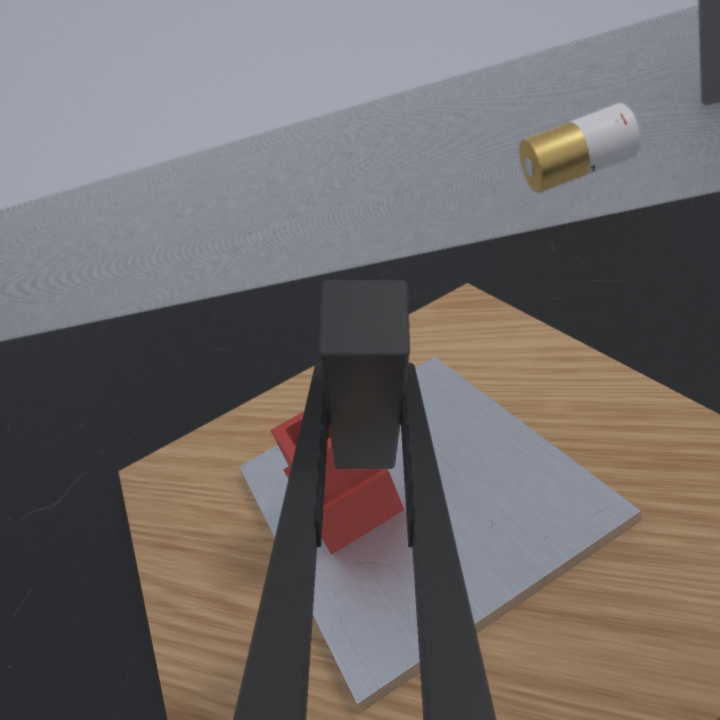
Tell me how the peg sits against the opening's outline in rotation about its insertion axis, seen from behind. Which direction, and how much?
Clockwise, 31 degrees

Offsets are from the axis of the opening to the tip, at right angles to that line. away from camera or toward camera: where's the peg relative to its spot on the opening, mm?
toward camera, 40.6 mm

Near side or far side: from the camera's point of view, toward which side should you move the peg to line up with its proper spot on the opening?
Far side

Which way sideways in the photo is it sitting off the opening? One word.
right

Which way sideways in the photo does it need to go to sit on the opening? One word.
left

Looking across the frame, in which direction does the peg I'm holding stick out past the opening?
To the right.

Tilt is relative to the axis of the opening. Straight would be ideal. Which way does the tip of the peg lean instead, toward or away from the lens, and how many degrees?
Away from the lens, 33°

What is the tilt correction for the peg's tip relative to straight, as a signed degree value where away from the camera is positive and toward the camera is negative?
-33°

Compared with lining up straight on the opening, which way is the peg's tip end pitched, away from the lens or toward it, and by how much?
Away from the lens, 33°

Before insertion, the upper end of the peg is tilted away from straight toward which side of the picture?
Right
